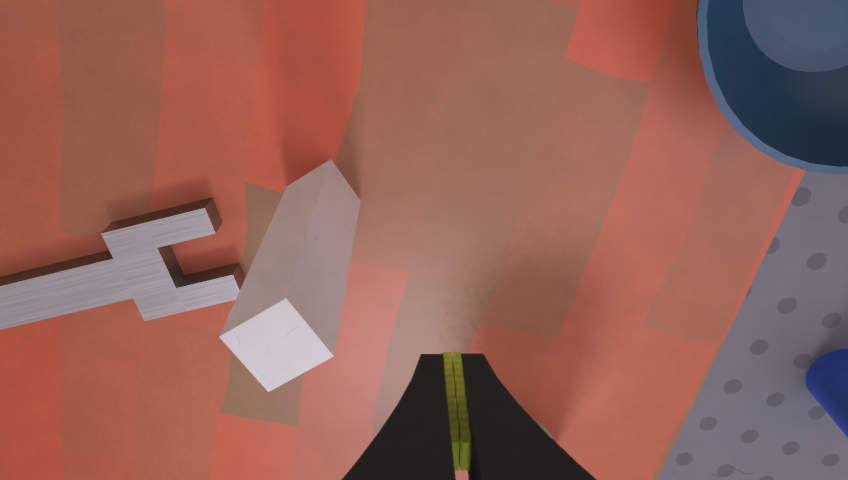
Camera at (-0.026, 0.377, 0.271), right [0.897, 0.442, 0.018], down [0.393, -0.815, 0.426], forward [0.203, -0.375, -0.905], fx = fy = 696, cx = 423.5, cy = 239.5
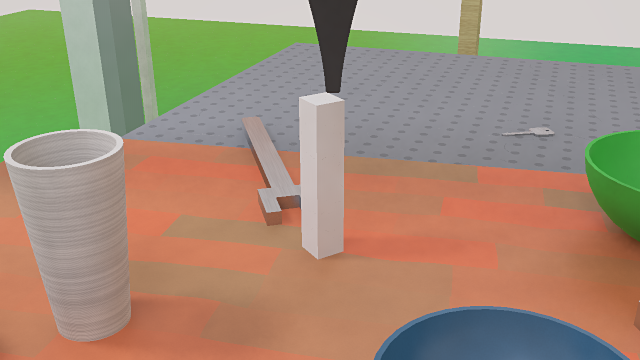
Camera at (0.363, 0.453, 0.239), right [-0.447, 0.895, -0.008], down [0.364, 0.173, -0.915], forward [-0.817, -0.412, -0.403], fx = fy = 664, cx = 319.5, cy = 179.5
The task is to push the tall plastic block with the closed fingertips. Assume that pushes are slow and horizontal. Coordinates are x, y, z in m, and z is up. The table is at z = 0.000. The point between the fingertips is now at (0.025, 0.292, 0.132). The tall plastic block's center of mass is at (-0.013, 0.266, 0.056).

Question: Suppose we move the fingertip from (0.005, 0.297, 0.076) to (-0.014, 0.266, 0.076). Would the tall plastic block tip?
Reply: Yes
